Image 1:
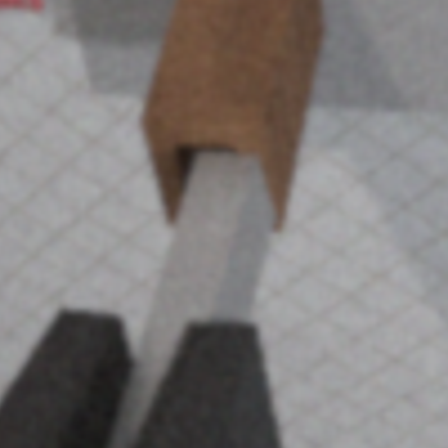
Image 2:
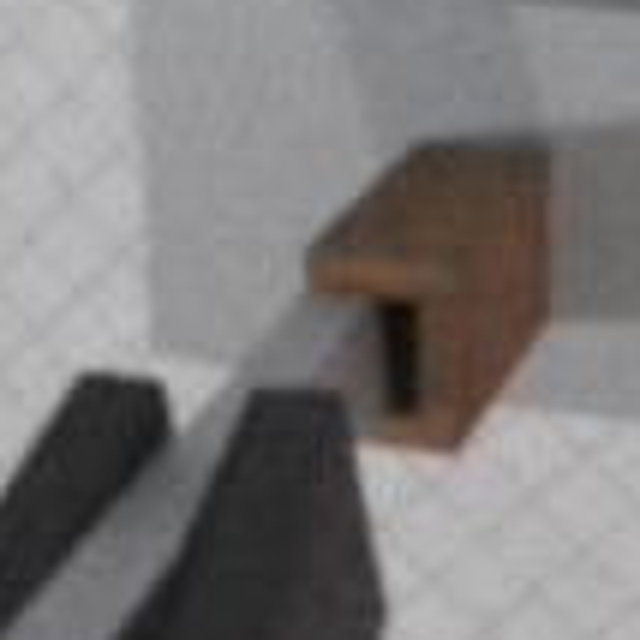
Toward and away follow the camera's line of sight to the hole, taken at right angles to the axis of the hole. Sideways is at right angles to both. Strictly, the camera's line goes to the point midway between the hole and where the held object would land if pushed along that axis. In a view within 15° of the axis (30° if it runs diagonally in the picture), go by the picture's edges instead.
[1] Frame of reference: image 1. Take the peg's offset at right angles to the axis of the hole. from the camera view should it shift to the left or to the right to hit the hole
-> to the left
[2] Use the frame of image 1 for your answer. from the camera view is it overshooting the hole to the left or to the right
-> to the right
